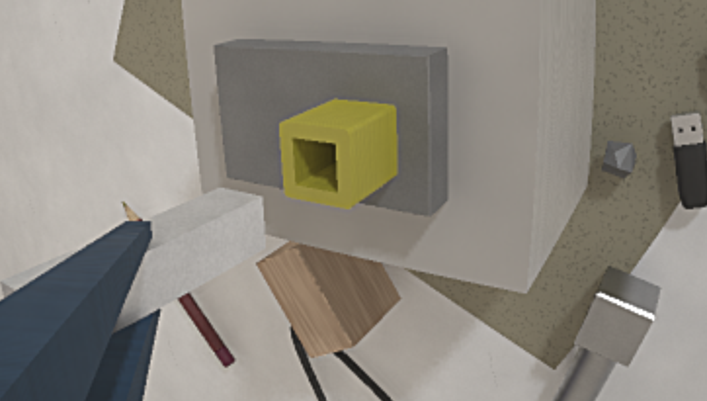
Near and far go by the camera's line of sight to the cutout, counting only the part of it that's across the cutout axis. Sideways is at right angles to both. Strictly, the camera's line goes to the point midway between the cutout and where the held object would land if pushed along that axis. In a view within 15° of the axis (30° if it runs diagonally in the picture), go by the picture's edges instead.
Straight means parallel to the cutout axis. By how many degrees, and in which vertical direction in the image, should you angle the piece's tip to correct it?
2° up
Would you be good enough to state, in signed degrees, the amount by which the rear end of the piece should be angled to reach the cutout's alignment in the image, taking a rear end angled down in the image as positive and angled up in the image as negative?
+2°
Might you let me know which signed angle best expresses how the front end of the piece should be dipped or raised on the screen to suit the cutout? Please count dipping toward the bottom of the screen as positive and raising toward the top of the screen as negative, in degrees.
-2°
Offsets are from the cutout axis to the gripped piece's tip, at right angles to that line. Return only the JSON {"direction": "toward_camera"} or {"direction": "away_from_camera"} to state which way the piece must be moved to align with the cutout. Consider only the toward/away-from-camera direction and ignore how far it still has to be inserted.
{"direction": "toward_camera"}
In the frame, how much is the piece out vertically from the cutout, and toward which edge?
2.4 mm, toward the bottom edge
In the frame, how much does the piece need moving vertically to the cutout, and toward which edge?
2.4 mm, toward the top edge
